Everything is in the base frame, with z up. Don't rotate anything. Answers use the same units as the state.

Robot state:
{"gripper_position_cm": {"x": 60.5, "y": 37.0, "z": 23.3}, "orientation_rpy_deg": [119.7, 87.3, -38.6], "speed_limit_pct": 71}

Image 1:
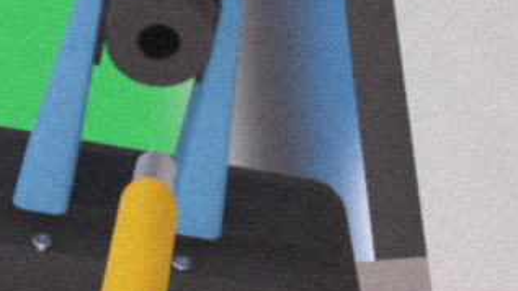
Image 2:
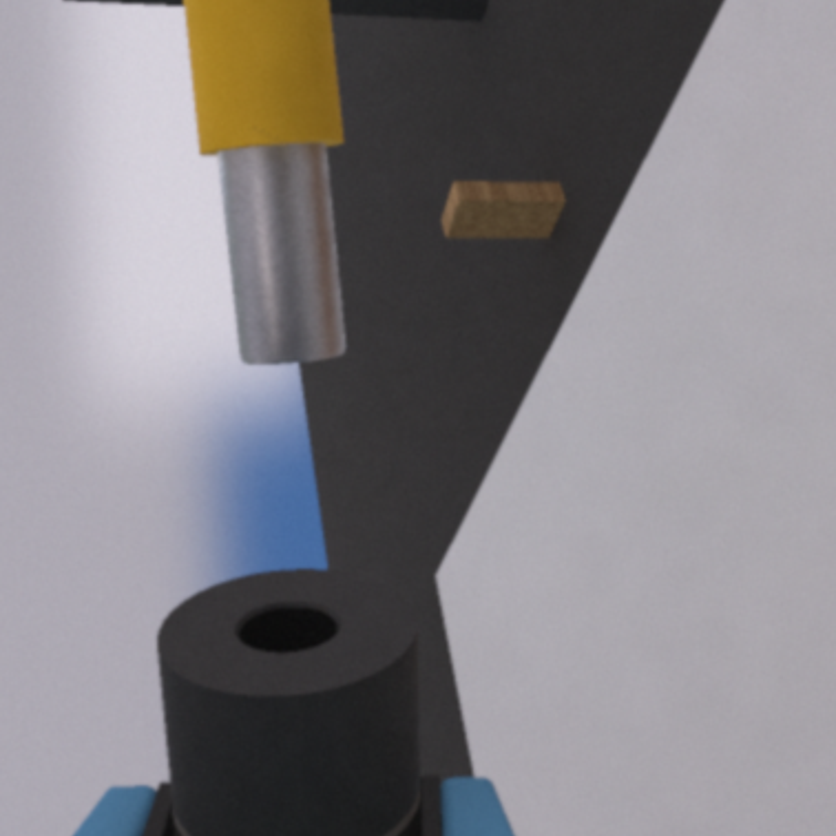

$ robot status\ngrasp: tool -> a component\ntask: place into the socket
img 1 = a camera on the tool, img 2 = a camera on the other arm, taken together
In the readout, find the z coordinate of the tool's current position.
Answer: 23.3 cm
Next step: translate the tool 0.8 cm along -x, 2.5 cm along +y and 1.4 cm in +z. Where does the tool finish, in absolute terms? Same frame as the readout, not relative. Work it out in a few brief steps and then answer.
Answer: Now at {"x": 60.5, "y": 37.0, "z": 23.3}
Move by {"x": -0.8, "y": 2.5, "z": 1.4}
x: 60.5 - 0.8 = 59.7
y: 37.0 + 2.5 = 39.5
z: 23.3 + 1.4 = 24.7
=> {"x": 59.7, "y": 39.5, "z": 24.7}
